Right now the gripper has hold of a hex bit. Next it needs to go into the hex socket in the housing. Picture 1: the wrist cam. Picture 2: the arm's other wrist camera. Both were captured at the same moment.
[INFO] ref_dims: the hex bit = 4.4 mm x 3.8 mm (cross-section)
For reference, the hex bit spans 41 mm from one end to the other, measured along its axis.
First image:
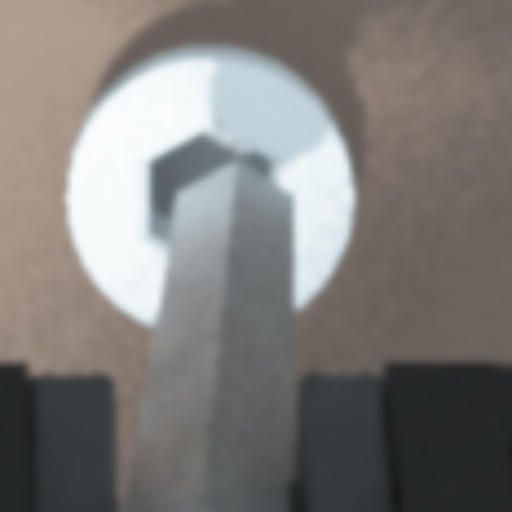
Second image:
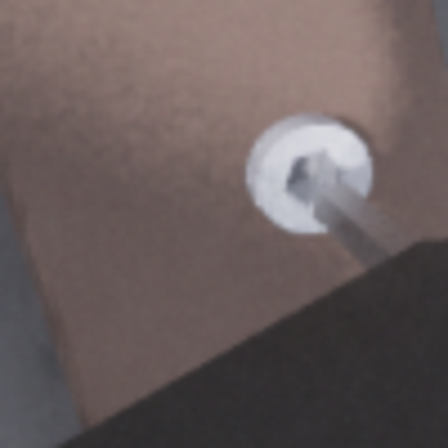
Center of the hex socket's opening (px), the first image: (210, 199)
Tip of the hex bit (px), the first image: (236, 226)
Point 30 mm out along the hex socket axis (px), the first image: (228, 411)
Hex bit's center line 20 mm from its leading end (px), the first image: (222, 377)
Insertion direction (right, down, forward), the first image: [0.03, -0.09, 1.00]
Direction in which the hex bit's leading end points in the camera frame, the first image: [0.07, -0.11, 0.99]
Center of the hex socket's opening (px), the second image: (315, 179)
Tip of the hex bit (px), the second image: (336, 205)
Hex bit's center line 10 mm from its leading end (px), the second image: (380, 245)
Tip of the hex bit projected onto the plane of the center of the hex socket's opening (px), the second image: (317, 187)
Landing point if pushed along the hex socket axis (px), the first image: (233, 199)
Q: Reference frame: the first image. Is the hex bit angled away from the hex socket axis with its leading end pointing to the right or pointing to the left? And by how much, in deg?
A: 2° right
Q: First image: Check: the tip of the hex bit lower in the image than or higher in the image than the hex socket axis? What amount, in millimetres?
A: 0.0 mm
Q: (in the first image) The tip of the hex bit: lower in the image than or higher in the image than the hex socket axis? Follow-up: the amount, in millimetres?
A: 0.0 mm
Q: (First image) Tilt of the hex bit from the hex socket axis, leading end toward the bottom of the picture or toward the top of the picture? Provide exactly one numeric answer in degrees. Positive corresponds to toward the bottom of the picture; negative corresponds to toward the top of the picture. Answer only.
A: -1
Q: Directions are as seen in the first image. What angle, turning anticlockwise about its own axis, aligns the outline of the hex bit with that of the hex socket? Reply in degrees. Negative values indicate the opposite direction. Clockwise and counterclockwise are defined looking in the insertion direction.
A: 0
